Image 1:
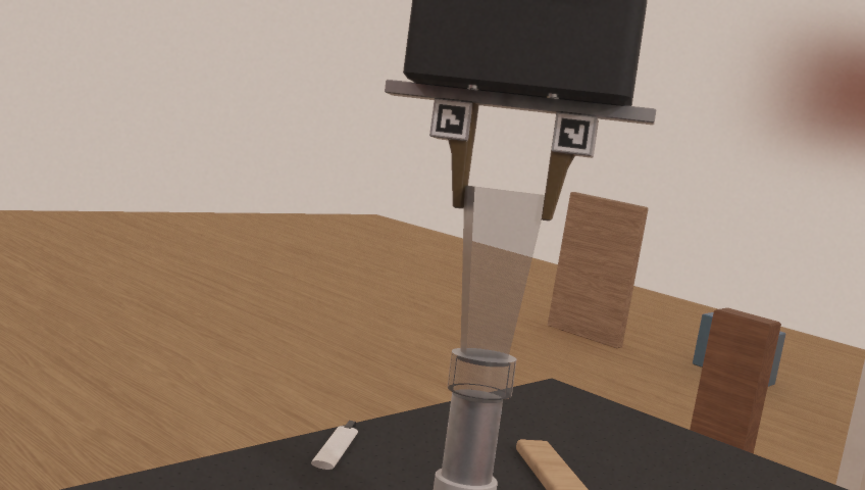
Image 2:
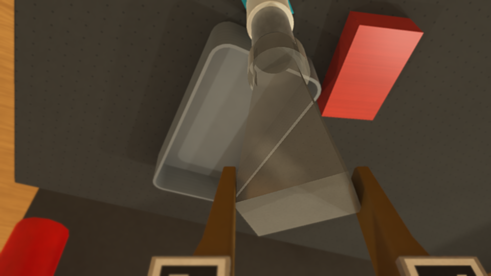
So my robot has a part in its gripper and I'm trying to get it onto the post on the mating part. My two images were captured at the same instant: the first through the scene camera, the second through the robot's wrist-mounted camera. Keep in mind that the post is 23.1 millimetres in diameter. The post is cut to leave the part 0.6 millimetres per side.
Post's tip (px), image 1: (477, 396)
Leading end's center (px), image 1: (479, 391)
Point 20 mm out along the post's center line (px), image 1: (483, 352)
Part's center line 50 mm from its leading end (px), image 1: (493, 281)
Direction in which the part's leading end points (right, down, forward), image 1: [-0.12, 0.99, 0.07]
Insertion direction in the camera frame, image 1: [-0.13, 0.99, 0.07]
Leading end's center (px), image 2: (276, 59)
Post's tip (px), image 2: (274, 53)
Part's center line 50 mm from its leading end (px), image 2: (285, 120)
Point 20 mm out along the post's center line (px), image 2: (277, 73)
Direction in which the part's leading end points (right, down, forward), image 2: [0.01, -0.66, 0.75]
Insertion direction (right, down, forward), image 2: [0.00, -0.66, 0.75]
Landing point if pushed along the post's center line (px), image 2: (276, 57)
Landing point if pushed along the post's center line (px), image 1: (478, 397)
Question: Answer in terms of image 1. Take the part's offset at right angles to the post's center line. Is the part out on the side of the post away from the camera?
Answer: No
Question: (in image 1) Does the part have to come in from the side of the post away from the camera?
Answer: No
